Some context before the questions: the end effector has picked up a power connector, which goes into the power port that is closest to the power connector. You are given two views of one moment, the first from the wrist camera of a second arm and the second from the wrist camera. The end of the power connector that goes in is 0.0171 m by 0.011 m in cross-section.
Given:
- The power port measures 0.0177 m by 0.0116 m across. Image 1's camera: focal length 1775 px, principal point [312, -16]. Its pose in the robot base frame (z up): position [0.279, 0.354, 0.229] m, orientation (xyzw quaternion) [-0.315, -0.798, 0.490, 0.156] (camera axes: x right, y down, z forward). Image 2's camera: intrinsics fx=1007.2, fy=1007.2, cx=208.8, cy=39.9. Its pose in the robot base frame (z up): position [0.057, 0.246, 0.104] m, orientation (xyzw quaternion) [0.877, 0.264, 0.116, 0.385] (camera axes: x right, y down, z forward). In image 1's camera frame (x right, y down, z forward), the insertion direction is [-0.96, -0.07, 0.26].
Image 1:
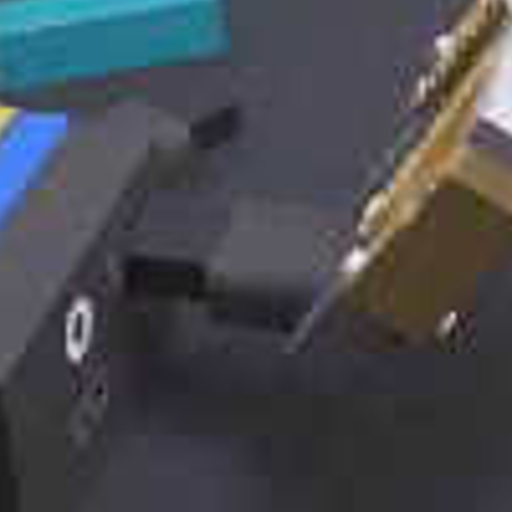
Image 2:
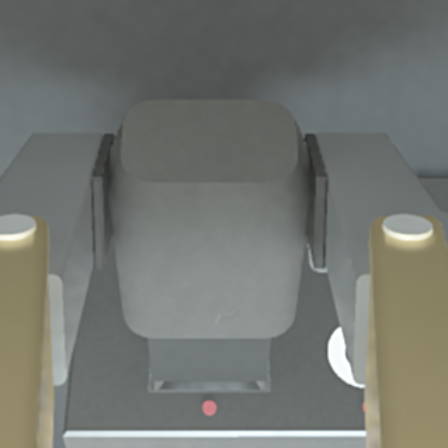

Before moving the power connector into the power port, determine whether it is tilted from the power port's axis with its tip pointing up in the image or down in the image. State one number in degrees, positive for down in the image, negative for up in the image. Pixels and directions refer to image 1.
0
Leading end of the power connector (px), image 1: [138, 249]
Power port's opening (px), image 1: [126, 248]
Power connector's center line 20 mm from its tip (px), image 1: [241, 261]
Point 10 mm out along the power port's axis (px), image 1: [178, 254]
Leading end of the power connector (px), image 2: [209, 347]
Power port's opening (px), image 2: [209, 353]
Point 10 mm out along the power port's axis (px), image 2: [209, 323]
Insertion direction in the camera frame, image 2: [0.00, 0.68, 0.74]
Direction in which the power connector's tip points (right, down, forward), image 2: [0.00, 0.68, 0.74]
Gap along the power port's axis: 2.3 mm
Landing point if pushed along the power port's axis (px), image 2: [209, 354]
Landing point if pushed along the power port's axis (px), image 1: [126, 247]
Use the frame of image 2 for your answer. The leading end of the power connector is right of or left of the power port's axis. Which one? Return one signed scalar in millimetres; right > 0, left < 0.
0.0
